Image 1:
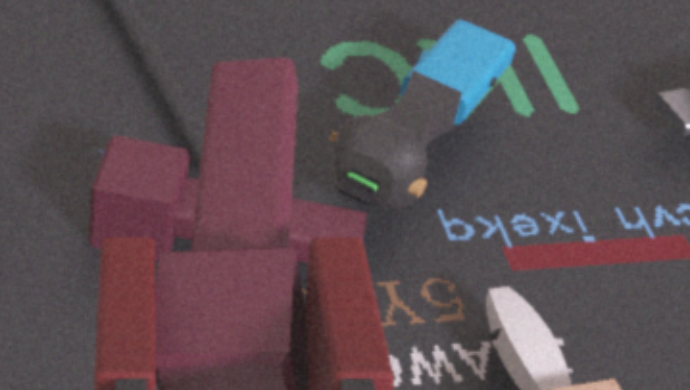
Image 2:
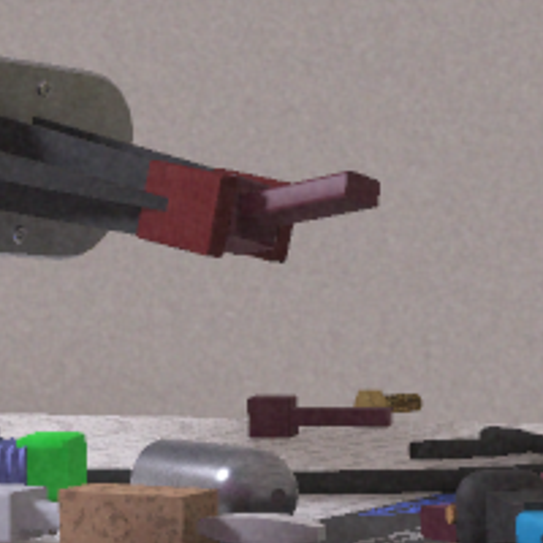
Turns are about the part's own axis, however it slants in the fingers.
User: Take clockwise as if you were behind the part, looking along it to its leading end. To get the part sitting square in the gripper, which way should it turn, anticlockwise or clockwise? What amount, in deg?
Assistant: clockwise, 11°
